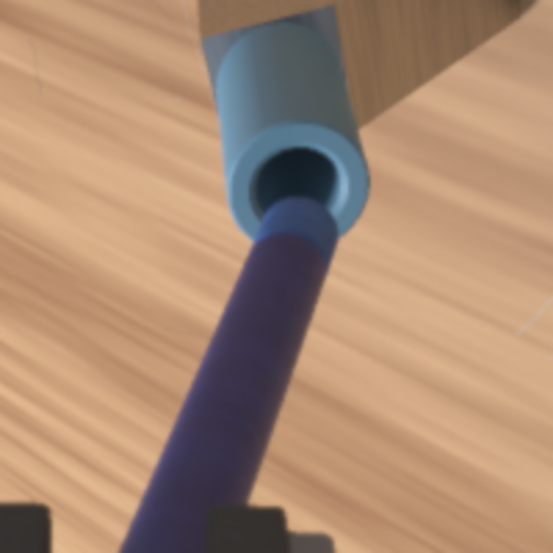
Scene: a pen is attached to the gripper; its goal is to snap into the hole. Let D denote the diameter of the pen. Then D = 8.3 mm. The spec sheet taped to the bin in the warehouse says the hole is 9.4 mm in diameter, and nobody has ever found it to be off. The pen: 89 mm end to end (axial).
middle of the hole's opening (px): (298, 190)
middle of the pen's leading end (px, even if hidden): (301, 229)
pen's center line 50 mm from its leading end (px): (190, 515)
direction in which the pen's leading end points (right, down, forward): [0.25, -0.65, 0.72]
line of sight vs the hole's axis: 26°
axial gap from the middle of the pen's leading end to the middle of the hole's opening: 6 mm
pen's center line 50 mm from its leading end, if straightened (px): (353, 523)
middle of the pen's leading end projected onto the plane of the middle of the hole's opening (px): (296, 202)

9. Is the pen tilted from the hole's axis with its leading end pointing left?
no

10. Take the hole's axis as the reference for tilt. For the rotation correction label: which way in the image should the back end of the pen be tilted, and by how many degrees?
Right, 15°

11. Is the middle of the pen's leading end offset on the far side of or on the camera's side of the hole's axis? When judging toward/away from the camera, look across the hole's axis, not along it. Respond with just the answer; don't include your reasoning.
far side
